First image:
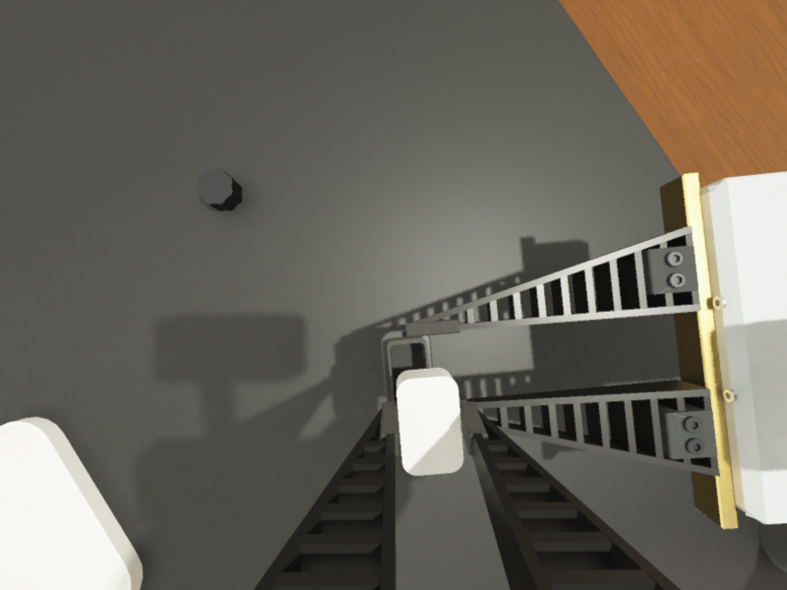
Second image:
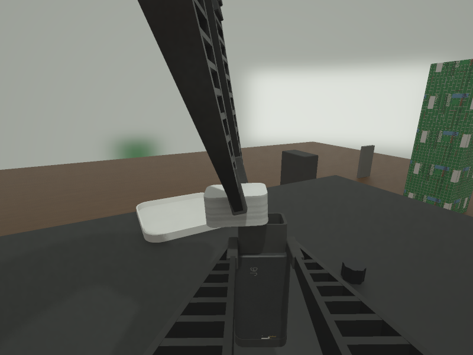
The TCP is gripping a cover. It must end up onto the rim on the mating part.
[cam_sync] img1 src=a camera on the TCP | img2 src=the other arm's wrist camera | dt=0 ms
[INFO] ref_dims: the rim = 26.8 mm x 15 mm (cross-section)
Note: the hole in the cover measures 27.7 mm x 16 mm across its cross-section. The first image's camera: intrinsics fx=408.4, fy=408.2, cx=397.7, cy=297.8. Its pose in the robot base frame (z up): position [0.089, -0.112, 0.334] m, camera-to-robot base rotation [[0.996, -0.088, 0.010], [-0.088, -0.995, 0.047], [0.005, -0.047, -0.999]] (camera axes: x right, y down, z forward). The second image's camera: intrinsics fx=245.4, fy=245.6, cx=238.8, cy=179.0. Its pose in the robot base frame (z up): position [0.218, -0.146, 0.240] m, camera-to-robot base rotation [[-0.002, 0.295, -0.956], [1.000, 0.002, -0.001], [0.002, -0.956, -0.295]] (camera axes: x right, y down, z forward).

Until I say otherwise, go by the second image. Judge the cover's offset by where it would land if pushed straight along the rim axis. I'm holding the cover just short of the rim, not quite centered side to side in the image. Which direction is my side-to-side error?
Leftward.
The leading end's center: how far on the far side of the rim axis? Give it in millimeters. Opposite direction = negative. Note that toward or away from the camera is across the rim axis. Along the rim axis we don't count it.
-5
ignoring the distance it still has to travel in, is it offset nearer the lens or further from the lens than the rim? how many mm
nearer the lens, 5 mm
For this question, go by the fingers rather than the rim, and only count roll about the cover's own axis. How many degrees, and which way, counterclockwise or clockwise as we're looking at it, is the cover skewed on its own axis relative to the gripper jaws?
4.7 degrees counterclockwise
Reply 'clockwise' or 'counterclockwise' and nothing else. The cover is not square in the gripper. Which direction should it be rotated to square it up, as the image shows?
clockwise
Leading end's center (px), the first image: [426, 412]
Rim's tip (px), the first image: [409, 375]
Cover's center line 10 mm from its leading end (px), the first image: [428, 420]
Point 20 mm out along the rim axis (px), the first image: [411, 384]
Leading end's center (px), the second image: [237, 218]
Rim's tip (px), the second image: [261, 218]
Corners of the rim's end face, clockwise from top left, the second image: [238, 213], [283, 212], [288, 224], [237, 225]
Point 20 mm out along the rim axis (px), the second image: [262, 184]
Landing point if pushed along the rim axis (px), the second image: [237, 222]
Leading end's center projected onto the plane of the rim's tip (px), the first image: [425, 410]
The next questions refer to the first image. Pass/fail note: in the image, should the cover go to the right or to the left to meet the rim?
To the left
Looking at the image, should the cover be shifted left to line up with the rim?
Yes
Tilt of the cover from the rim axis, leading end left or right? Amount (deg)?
0.2 degrees left
